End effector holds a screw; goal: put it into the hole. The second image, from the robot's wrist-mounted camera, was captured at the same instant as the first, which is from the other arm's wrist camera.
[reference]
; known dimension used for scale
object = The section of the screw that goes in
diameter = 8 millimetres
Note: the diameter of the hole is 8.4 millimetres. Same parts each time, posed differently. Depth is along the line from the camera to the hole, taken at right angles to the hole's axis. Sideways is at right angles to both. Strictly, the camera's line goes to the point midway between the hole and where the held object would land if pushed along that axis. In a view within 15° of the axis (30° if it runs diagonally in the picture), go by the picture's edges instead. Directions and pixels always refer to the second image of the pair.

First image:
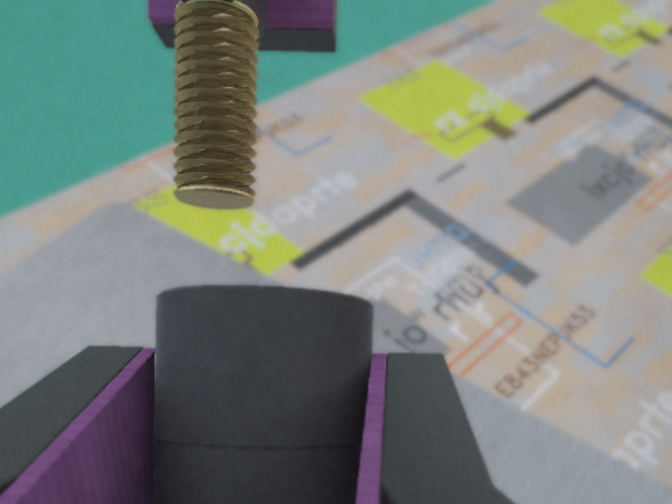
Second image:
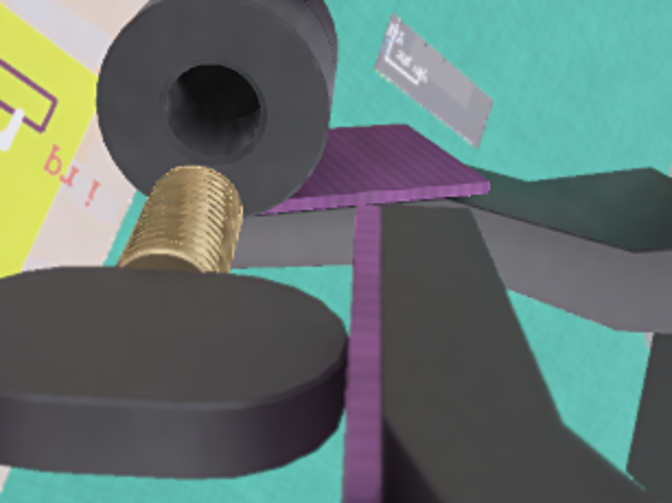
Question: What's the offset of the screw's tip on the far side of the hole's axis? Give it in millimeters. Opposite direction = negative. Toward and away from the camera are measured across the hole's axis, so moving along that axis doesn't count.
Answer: 5.0
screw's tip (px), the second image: x=195, y=208

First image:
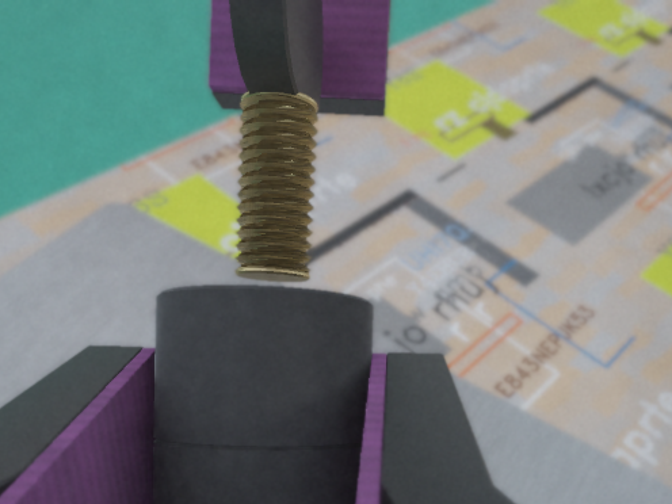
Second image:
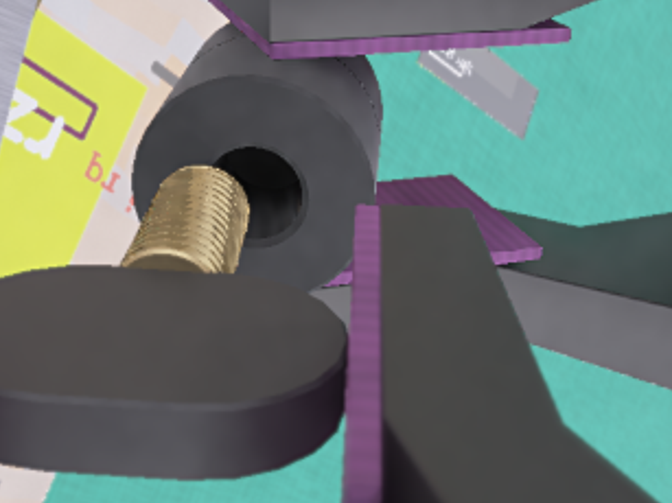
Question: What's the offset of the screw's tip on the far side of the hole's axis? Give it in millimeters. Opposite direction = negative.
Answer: 1.5
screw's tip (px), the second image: x=202, y=208

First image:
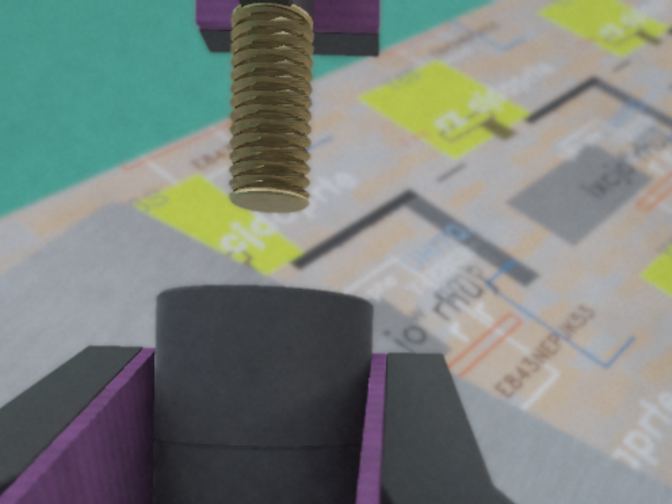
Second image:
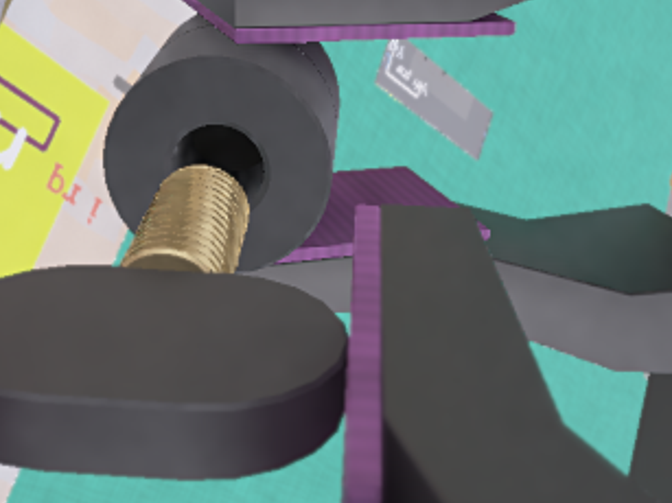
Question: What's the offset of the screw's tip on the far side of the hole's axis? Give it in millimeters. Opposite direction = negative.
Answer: 0.0
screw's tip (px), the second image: x=202, y=208
